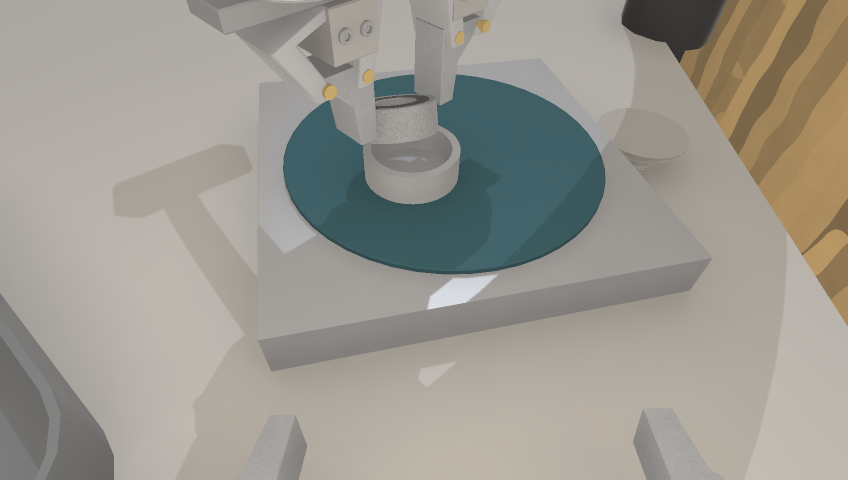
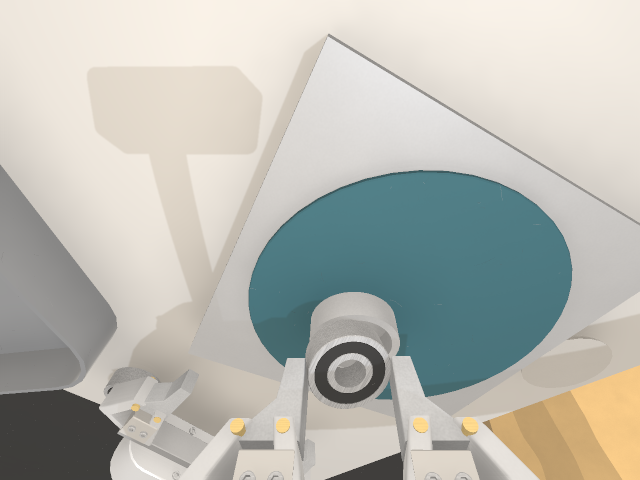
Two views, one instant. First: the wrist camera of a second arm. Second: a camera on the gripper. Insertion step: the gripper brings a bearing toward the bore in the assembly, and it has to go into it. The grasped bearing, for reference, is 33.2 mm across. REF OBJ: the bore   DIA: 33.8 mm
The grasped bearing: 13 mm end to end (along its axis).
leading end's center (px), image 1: x=397, y=133
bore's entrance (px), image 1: x=411, y=147
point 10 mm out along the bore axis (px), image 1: x=411, y=126
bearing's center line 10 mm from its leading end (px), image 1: x=394, y=108
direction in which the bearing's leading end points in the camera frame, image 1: [0.09, 0.90, 0.43]
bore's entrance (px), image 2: x=354, y=345
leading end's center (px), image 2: x=344, y=354
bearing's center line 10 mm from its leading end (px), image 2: x=349, y=369
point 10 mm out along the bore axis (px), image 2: x=355, y=365
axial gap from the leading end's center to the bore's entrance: 7.1 mm
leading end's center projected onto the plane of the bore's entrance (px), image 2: x=343, y=340
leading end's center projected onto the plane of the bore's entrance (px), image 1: x=397, y=147

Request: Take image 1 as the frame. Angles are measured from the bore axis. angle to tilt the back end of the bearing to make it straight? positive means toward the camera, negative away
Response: +21.0°

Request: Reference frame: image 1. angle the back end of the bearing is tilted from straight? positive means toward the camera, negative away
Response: -21.0°

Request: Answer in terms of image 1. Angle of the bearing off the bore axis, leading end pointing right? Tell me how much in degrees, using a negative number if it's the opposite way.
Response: 5.6

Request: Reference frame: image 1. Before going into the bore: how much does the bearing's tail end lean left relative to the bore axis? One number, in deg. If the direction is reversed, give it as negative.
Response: 5.6

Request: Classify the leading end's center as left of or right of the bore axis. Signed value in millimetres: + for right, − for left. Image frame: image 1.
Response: -5.8
